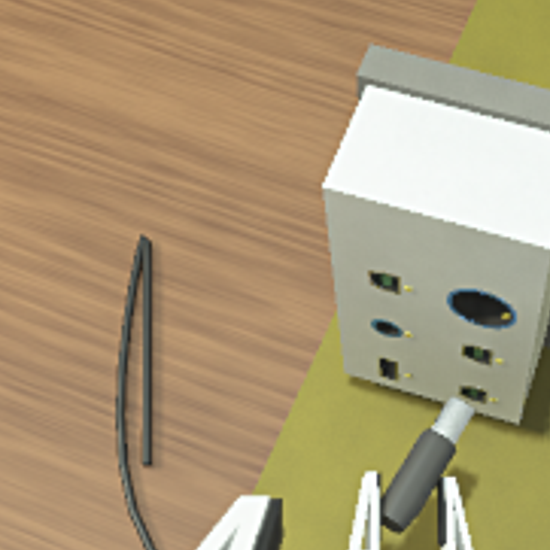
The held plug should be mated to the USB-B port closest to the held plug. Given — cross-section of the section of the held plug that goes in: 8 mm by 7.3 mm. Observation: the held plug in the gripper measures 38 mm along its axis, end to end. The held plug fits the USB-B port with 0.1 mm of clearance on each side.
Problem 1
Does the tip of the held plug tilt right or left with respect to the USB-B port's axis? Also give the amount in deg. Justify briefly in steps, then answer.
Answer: Tip at (460, 405)
30 mm back along its center line: (405, 497)
If it were straight, that would be at (426, 506)
The difference has a component of 23.5 px left
At about 3.84 px/mm, that's 23.5 / 3.84 = 6.1 mm
Its rear end leans asin(6.1 / 30) = 12° that way, so its tip points right
Answer: Right, 12°
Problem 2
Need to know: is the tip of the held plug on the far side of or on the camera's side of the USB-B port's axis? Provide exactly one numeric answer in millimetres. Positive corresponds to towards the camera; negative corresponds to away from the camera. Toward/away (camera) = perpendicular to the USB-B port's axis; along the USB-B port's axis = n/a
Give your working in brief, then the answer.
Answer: Tip at (460, 405), USB-B port at (477, 354)
Gap along the axis ≈ 16.0 mm
Pushed straight in, it lands at (476, 355)
Its miss has a component of 1.2 px away from the camera
Scale that way ≈ 1.57 px/mm
Offset = 1.2 / 1.57 = 0.8 mm
Answer: -0.8
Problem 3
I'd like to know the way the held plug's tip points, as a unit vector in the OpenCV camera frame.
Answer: [0.48, -0.74, 0.47]
